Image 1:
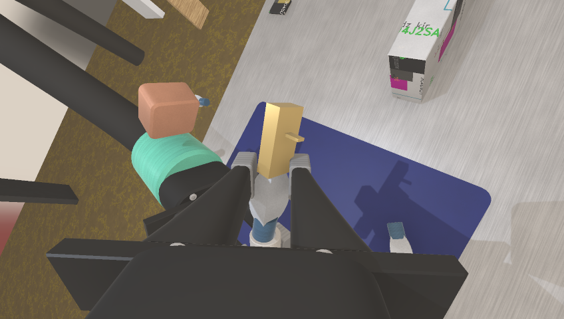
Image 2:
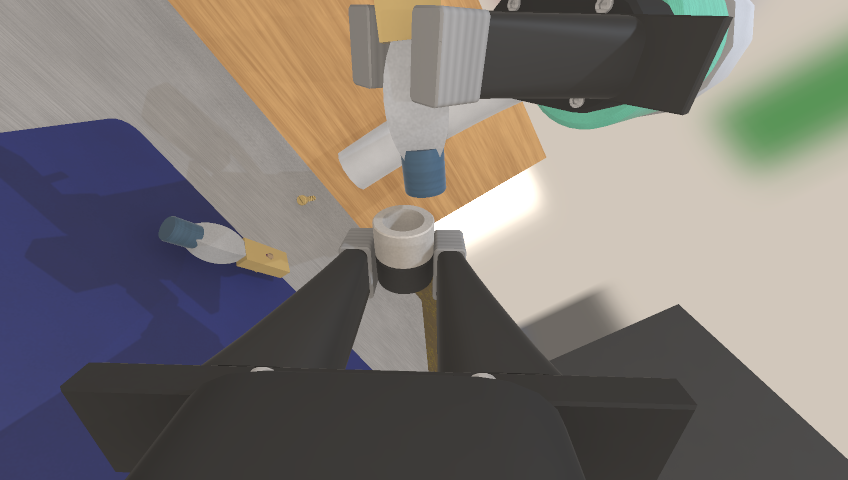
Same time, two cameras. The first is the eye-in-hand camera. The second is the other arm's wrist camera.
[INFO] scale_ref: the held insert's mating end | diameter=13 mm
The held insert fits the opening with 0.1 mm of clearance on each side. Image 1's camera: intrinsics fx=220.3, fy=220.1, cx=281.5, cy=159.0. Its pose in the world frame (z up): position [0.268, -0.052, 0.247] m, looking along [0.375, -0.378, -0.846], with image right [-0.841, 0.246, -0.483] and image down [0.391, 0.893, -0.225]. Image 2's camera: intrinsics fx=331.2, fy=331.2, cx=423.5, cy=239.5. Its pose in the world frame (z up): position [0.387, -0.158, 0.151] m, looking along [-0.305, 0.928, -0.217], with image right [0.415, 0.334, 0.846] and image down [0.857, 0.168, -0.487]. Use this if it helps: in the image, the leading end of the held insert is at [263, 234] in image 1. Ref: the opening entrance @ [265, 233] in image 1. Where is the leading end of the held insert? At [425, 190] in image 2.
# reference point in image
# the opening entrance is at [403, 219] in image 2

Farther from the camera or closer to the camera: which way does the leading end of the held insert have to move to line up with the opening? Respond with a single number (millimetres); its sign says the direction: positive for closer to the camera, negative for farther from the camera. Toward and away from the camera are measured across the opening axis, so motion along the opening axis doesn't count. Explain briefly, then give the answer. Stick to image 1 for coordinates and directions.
Image 1: leading end at [263, 234], opening at [265, 233]
Image 2: leading end at [425, 190], opening at [403, 219]
Let g be the gap along the axis, d the offset away from image 1's camera, and s the offset to the right in image 1
s ≈ -1.4 mm
In image 1 it looks -0.3 mm out along the axis: 0.75 g + 0.66 d = -0.3
In image 2 it looks 8.9 mm out along the axis: 0.85 g - 0.36 d + 0.38 s = 8.9
Solving: g = 7.4 mm, d = -8.8 mm
=> -8.8
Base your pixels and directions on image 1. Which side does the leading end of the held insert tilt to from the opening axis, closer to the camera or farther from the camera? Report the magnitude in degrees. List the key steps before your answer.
If it were straight, the held insert would be seen about 49° from end-on
It's seen about 48° from end-on
Its back end leans 49 - 48 = 1° closer to the camera, so its leading end points farther from the camera
=> 1° farther
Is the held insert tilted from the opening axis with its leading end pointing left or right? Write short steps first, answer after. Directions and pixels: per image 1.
Leading end at [263, 234]
50 mm back along its center line: [277, 155]
If it were straight, that would be at [261, 153]
The difference has a component of 15.7 px right
At about 2.06 px/mm, that's 15.7 / 2.06 = 7.6 mm
Its back end leans asin(7.6 / 50) = 9° that way, so its leading end points left
=> left
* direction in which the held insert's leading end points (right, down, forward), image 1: [-0.17, 0.90, 0.39]
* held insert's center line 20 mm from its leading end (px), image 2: [419, 124]
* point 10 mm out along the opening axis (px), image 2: [402, 191]
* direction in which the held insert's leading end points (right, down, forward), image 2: [0.09, 0.88, 0.48]
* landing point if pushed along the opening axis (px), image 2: [425, 210]
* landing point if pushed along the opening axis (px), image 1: [263, 244]
